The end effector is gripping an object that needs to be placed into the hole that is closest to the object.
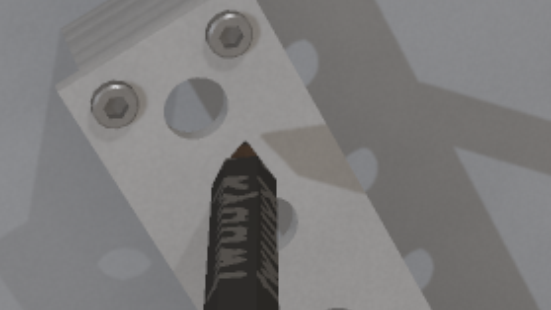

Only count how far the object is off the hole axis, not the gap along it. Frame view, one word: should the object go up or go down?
up
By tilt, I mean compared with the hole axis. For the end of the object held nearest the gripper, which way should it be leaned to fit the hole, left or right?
right
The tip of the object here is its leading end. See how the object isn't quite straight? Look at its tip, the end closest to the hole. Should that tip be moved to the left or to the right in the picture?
Left
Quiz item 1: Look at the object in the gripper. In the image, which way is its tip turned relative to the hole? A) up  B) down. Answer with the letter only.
A
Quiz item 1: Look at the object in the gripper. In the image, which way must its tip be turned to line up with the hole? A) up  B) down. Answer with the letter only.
B
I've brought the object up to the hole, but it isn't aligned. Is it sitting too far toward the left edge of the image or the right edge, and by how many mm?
The right edge, 5.8 mm
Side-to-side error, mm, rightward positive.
5.8 mm
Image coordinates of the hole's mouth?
(196, 108)
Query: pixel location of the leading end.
(245, 143)
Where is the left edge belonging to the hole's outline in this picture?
(163, 112)
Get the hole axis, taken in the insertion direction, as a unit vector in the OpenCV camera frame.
[-0.28, -0.26, 0.93]
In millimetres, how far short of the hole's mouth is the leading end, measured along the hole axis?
3.9 mm
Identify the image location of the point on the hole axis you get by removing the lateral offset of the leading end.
(203, 119)
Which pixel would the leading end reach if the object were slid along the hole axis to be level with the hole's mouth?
(237, 132)
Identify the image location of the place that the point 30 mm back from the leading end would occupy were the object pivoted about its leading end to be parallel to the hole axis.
(312, 246)
